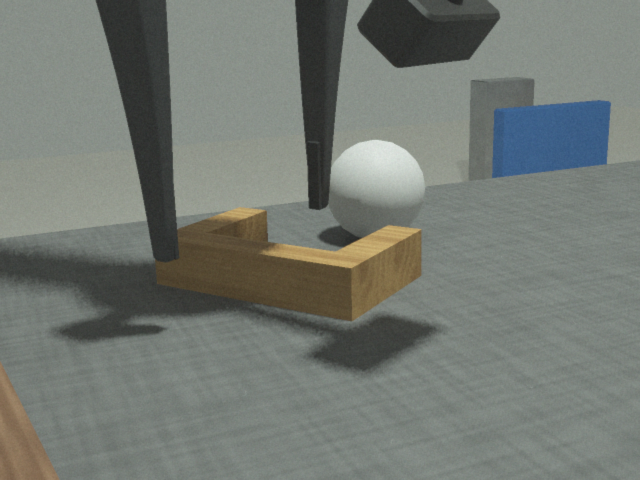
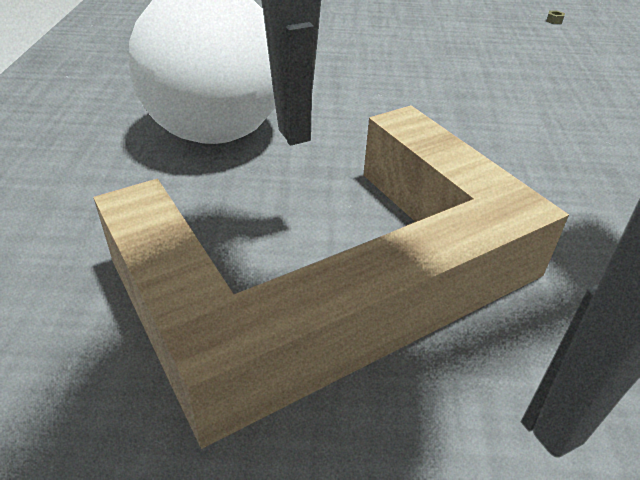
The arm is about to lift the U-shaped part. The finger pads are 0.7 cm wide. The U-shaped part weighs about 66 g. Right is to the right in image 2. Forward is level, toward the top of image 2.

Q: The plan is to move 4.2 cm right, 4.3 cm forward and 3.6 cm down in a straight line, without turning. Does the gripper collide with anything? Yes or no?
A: Yes
